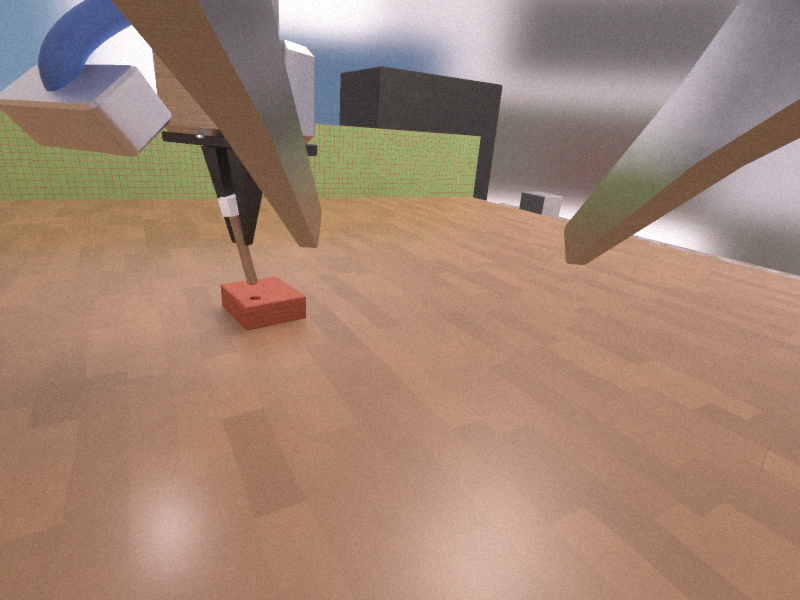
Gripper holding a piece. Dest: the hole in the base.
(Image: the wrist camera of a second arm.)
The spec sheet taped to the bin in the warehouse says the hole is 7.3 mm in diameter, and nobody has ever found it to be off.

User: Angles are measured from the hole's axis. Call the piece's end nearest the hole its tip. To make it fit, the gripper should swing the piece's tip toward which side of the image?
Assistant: Left
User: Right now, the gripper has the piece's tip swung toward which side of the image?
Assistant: Right
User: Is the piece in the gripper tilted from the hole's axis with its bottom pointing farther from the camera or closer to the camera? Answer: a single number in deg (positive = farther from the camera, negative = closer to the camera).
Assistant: 0
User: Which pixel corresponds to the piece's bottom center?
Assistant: (253, 283)
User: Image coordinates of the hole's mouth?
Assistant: (255, 297)
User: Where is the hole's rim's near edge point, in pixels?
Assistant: (255, 299)
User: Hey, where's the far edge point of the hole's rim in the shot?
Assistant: (255, 296)
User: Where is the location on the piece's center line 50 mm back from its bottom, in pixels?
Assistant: (232, 208)
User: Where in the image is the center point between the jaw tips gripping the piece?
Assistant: (242, 243)
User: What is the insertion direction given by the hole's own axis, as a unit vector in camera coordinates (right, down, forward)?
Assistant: [-0.07, 0.93, 0.36]
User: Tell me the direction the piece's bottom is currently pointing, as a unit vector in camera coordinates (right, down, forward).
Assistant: [0.11, 0.90, 0.41]
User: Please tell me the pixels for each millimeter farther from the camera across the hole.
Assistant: 0.5
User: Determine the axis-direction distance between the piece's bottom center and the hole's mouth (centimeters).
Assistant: 1.0 cm
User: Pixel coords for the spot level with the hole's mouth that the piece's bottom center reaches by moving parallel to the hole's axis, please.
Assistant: (253, 297)
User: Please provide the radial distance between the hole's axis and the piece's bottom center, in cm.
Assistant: 0.1 cm
